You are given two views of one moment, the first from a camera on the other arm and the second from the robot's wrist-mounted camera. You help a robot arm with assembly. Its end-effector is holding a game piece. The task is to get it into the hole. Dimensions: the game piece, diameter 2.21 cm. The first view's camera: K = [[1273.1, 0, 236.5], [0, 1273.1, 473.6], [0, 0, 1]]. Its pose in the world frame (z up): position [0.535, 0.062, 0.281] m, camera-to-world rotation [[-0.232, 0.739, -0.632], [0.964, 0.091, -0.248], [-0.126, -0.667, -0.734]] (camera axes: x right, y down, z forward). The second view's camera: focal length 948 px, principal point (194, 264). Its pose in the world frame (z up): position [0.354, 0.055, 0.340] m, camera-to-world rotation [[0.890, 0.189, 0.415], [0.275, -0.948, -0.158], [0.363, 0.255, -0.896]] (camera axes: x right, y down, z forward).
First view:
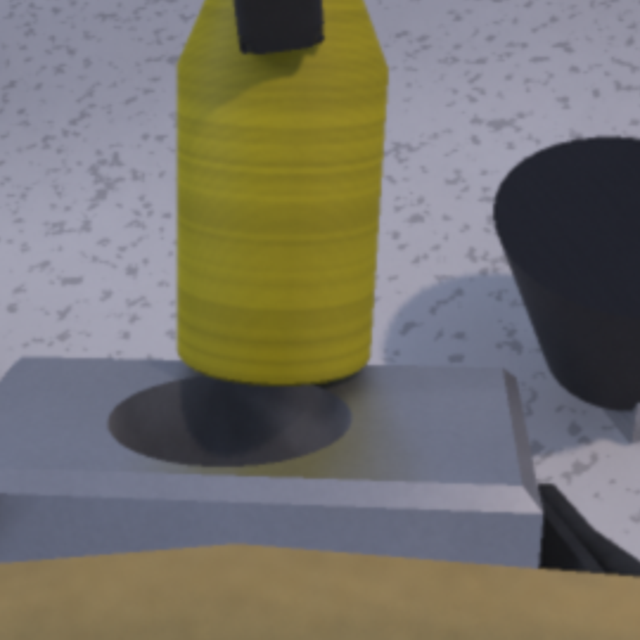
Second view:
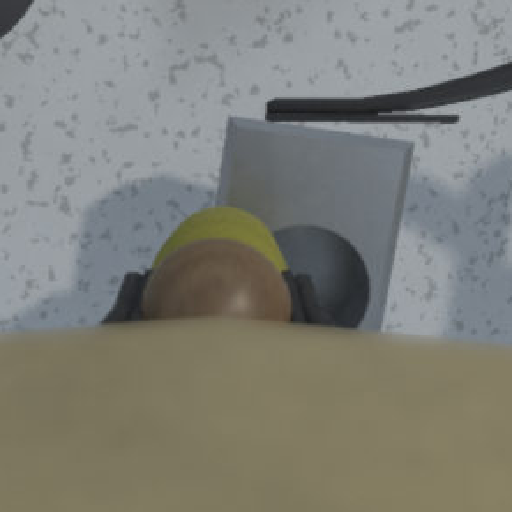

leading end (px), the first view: (273, 355)
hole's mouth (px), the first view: (229, 416)
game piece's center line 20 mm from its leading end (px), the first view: (279, 178)
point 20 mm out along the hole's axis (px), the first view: (224, 225)
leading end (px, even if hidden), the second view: (221, 264)
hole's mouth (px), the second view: (303, 291)
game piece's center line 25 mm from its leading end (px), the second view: (219, 282)
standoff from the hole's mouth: 1.2 mm
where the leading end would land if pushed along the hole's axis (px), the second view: (221, 263)
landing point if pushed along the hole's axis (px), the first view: (273, 364)
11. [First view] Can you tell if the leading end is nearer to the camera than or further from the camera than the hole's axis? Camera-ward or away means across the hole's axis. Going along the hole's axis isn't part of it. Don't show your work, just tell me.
further
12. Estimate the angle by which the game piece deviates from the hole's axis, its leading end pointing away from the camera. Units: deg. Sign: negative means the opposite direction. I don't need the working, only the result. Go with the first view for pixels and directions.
-1
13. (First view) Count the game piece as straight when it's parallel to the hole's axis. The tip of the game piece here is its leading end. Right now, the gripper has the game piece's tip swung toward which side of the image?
Left
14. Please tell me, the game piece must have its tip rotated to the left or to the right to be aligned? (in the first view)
To the right.
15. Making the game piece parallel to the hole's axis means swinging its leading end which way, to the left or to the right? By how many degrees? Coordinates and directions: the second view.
1° left
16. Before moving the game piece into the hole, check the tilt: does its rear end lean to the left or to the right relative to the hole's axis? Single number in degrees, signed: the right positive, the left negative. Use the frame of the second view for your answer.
-1
